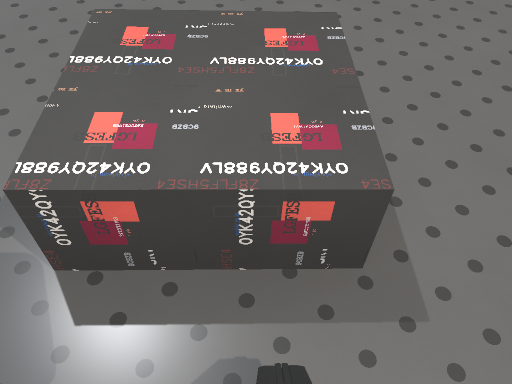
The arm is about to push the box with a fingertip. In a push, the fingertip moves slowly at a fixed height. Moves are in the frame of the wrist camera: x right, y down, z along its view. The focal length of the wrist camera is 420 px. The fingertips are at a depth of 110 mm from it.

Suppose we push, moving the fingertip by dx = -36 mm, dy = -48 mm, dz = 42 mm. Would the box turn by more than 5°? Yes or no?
Yes
